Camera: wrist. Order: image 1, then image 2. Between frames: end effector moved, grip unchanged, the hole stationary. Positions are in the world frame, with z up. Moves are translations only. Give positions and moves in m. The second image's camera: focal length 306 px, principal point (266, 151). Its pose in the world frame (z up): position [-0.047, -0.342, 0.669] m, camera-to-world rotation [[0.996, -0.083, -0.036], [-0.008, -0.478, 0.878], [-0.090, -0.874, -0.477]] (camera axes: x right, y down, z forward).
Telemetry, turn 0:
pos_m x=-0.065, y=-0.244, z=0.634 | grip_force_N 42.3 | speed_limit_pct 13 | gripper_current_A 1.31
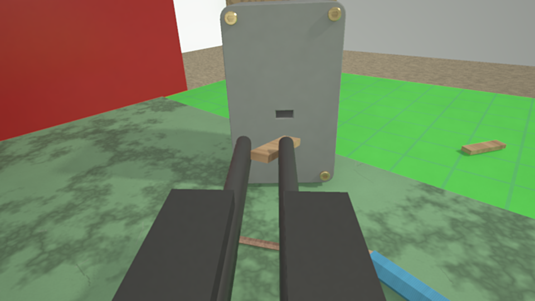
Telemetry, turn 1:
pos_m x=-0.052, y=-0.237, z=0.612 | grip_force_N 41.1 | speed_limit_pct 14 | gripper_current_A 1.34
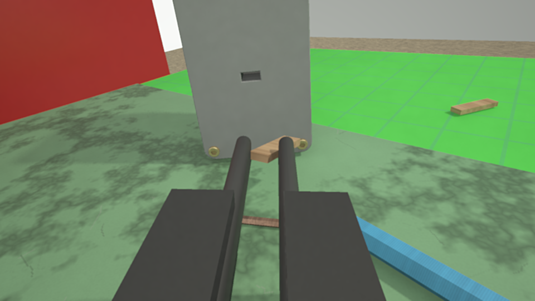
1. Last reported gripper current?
1.34 A
